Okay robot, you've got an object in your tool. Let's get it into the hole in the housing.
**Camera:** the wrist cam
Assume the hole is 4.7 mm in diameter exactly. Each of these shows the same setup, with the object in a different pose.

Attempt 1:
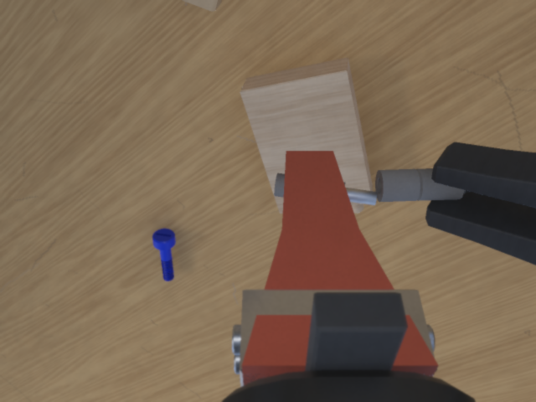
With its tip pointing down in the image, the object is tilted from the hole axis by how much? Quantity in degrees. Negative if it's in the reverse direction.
10.0

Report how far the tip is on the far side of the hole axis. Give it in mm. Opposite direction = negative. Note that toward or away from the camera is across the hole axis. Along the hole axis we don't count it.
1.9

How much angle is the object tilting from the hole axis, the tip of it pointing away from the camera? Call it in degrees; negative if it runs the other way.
-8.4

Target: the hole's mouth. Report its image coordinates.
(379, 186)

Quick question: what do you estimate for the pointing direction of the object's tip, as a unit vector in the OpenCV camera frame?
[0.98, 0.14, -0.11]

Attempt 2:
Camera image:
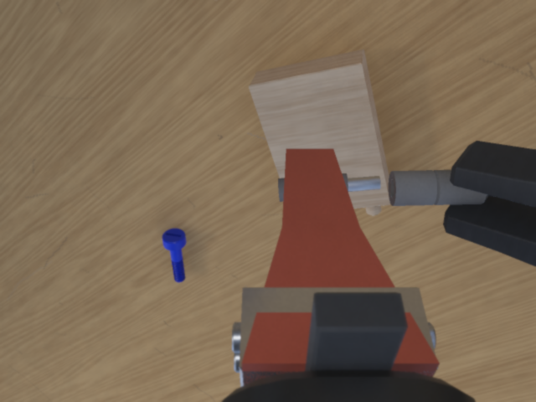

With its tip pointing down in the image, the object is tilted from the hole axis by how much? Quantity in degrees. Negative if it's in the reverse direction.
-2.9

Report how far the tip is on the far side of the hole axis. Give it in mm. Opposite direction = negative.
15.0

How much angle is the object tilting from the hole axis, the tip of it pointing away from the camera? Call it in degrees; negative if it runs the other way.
-2.9

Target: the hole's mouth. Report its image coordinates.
(391, 188)

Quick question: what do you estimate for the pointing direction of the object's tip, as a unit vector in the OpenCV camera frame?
[0.99, -0.07, -0.08]

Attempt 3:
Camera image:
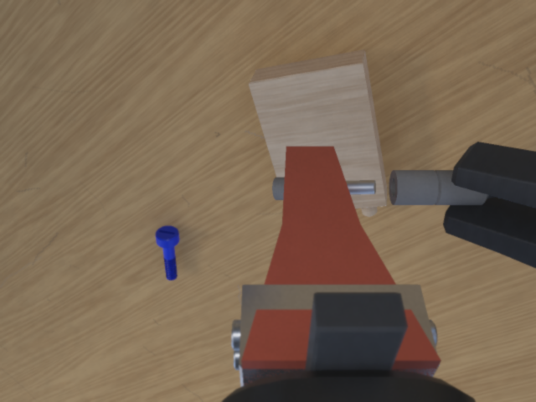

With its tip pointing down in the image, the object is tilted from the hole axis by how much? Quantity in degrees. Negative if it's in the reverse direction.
-0.9

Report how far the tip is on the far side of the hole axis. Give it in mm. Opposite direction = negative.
9.5

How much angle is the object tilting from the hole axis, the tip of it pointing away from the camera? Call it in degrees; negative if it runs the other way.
-20.8

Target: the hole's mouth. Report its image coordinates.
(393, 187)

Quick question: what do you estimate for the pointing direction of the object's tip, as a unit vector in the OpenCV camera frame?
[0.94, -0.01, -0.35]

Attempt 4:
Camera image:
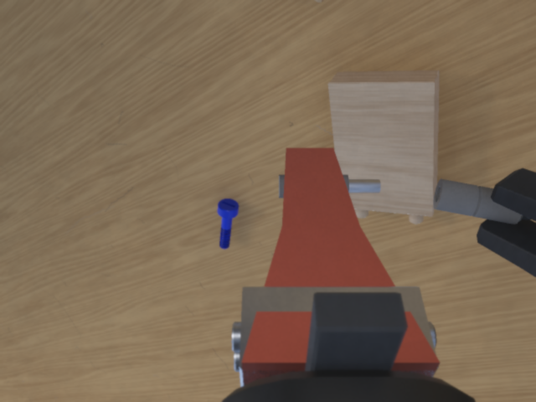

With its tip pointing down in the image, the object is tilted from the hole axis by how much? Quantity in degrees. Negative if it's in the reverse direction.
-10.6

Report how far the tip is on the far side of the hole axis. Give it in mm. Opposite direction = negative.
-3.6

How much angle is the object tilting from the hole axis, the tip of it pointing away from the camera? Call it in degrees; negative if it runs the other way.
6.8

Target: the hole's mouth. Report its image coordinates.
(437, 194)

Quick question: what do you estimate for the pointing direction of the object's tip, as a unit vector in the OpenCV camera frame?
[1.00, 0.00, 0.00]

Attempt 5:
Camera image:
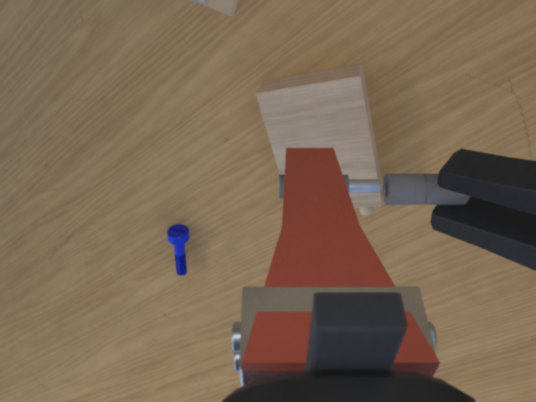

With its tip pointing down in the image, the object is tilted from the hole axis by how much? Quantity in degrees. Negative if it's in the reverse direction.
0.0

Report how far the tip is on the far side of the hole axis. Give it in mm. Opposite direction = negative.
-1.4

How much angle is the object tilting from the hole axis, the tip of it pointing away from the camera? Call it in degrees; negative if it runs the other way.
0.0

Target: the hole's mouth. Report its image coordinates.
(386, 189)

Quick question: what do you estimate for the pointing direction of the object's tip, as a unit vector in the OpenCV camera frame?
[1.00, 0.00, 0.00]

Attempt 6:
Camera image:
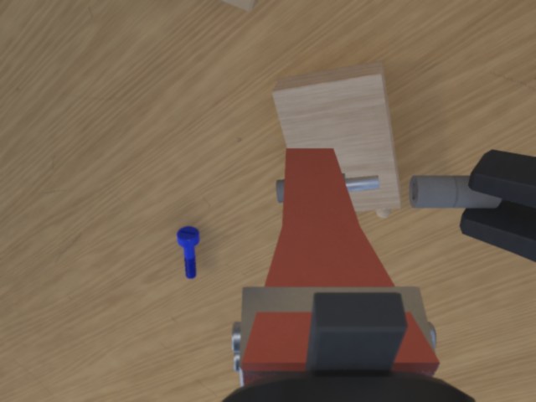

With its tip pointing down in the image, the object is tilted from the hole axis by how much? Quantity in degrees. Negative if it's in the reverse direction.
-5.5

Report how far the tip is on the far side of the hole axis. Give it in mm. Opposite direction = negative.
2.2

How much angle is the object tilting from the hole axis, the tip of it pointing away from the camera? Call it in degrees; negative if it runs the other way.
-10.9

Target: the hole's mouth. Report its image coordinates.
(413, 191)

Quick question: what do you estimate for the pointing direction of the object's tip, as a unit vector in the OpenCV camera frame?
[0.98, -0.09, -0.19]

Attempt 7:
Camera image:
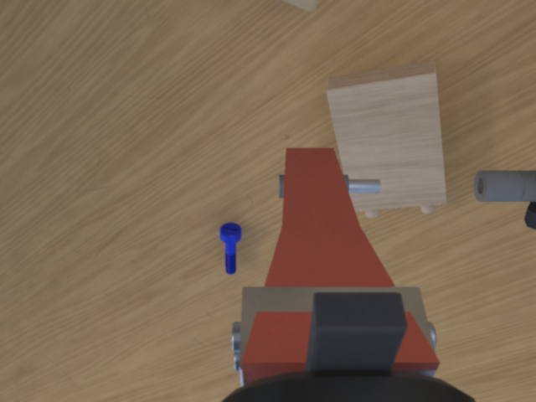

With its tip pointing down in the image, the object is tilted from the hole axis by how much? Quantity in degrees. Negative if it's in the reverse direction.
0.0

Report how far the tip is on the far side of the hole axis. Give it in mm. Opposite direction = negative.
0.0

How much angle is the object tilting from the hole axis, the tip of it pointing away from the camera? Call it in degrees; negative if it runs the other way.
0.0

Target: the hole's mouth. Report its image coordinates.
(480, 186)

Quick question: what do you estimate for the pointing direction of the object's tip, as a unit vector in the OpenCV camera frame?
[1.00, 0.00, 0.00]

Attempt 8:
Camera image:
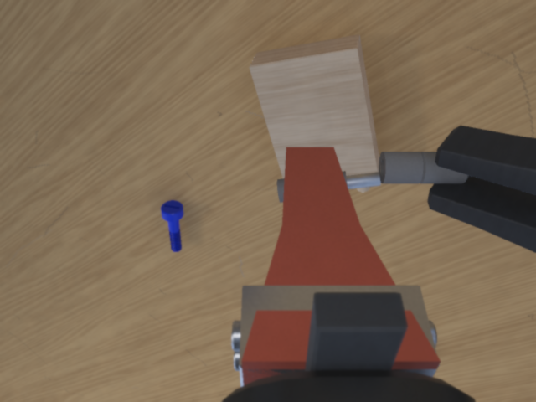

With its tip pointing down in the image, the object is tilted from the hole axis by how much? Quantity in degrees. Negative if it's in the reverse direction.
-7.1

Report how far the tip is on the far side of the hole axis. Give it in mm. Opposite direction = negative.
0.7

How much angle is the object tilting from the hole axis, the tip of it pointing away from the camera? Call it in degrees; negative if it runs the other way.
-8.4

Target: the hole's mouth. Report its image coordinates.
(382, 167)

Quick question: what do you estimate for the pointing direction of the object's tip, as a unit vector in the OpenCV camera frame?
[0.98, -0.12, -0.15]
